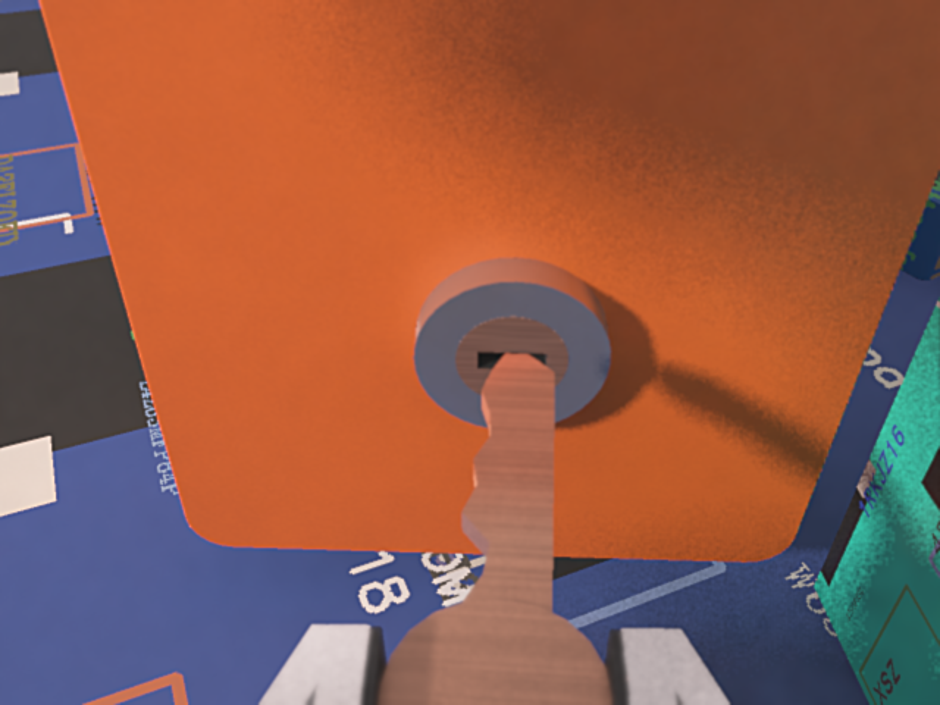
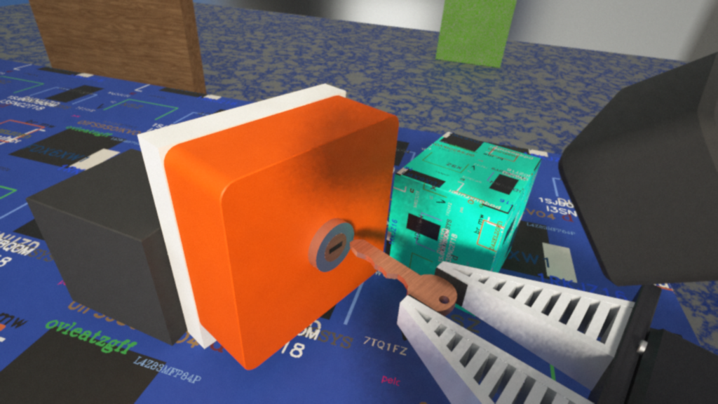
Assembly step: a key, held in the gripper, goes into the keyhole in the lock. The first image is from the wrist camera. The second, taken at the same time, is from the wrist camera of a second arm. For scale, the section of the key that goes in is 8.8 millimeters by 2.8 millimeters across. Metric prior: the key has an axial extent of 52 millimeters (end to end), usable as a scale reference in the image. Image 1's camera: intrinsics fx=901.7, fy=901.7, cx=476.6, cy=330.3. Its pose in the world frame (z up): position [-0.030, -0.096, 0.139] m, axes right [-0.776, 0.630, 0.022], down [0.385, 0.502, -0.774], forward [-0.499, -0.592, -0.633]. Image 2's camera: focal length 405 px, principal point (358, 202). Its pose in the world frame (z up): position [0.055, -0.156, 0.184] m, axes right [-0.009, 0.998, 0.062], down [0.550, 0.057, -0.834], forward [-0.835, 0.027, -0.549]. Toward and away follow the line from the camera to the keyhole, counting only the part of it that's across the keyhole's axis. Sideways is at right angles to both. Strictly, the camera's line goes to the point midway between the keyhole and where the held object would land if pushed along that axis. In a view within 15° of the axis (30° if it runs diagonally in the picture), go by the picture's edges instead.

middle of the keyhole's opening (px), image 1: (511, 361)
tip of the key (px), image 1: (516, 362)
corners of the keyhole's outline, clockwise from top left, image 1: (477, 351), (547, 353), (545, 370), (477, 368)
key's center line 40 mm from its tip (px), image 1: (497, 678)
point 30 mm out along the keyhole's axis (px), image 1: (514, 549)
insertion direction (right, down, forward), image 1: [0.02, -0.63, 0.77]
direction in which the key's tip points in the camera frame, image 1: [0.07, -0.62, 0.78]
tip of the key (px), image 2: (352, 243)
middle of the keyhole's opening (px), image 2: (335, 247)
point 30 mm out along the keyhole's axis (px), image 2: (386, 279)
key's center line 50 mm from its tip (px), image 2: (447, 305)
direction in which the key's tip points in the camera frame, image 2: [-0.72, -0.41, 0.56]
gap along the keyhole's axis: 9.5 mm
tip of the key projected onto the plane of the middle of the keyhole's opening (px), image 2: (336, 233)
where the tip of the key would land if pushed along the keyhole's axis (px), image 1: (515, 312)

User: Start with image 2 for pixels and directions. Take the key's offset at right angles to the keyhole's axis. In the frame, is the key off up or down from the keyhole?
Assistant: up

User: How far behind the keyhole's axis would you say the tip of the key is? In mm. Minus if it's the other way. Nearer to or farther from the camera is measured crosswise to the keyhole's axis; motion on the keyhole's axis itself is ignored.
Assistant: -5.8

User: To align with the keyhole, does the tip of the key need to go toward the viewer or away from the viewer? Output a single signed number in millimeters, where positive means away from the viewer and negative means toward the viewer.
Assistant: +5.8

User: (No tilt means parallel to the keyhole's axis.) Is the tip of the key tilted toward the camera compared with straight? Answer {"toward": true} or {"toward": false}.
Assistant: {"toward": false}

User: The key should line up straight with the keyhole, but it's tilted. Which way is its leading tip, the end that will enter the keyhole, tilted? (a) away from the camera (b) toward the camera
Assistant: a

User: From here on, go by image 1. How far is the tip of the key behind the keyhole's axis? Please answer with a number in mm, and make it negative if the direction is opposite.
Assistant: -8.0

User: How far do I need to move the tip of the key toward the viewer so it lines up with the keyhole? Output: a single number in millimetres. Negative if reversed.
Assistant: -8.0
